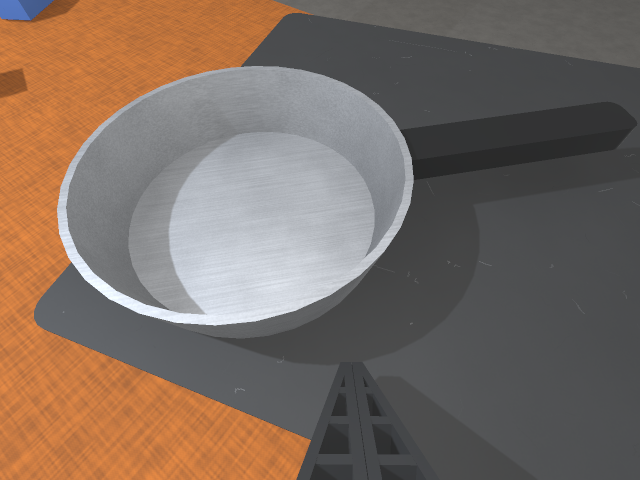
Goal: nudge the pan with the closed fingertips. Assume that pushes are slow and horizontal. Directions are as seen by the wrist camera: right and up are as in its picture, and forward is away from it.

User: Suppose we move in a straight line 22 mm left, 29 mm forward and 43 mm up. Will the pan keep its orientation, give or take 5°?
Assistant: Yes.

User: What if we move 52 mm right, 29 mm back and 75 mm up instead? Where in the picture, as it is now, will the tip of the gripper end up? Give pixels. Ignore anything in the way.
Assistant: [531, 157]

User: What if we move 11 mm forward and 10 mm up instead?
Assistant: [348, 340]

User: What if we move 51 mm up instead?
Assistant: [351, 240]

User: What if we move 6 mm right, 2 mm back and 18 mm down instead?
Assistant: [367, 424]

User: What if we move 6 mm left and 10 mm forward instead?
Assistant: [335, 364]
